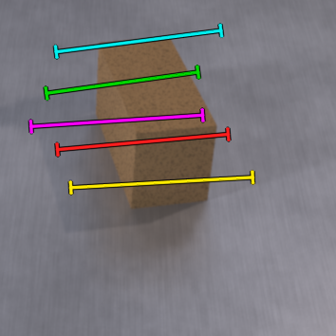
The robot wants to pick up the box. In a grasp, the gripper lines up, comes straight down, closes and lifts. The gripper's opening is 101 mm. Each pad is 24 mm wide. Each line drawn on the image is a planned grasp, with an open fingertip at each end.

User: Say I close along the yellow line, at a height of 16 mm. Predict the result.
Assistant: It's held firmly, and lifts cleanly.
